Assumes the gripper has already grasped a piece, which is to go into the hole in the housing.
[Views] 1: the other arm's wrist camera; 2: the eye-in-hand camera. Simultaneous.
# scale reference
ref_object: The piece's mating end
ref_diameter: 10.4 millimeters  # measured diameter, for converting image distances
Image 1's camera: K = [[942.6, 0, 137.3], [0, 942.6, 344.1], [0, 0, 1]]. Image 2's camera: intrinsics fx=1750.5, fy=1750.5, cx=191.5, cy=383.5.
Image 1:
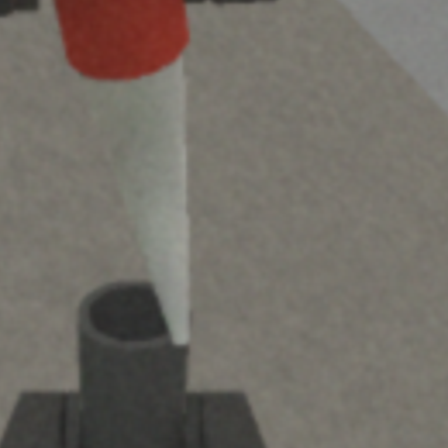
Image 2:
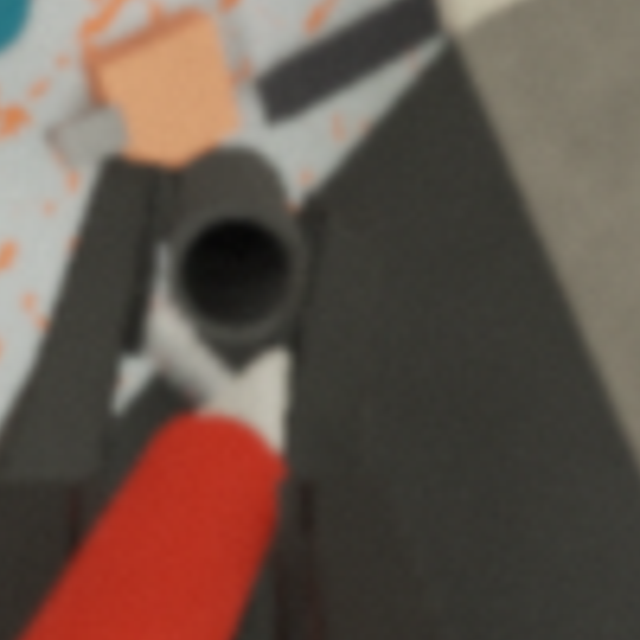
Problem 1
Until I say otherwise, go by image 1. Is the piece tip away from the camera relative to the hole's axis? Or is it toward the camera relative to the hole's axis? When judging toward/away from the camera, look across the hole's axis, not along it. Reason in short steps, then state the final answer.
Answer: Image 1: tip at (181, 339), hole at (133, 313)
Image 2: tip at (277, 359), hole at (235, 273)
Let g be the gap along the axis, d the offset away from image 1's camera, and s the offset to the right in image 1
s ≈ 6.1 mm
In image 1 it looks -3.2 mm out along the axis: 0.8 g + 0.6 d - 0.02 s = -3.2
In image 2 it looks 9.3 mm out along the axis: 0.23 g - 0.93 d + 0.3 s = 9.3
Solving: g = 1.8 mm, d = -7.6 mm
Final answer: toward
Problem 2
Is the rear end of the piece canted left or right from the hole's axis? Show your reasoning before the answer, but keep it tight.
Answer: Tip at (181, 339)
30 mm back along its center line: (141, 118)
If it were straight, that would be at (193, 110)
The difference has a component of 52.5 px left
At about 9.84 px/mm, that's 52.5 / 9.84 = 5.3 mm
Its rear end leans asin(5.3 / 30) = 10° that way, so its tip points right
Final answer: left
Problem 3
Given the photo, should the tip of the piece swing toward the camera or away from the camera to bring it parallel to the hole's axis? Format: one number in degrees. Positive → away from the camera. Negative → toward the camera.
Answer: -2
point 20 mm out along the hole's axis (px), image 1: (135, 176)
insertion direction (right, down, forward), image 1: [-0.01, 0.78, 0.63]
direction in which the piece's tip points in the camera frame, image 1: [0.17, 0.74, 0.65]
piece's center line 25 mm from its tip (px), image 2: (238, 434)
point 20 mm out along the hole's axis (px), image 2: (240, 322)
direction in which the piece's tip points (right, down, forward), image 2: [0.19, -0.28, 0.94]
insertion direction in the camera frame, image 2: [0.00, -0.29, 0.96]
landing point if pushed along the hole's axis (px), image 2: (276, 354)
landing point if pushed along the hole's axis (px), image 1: (180, 351)
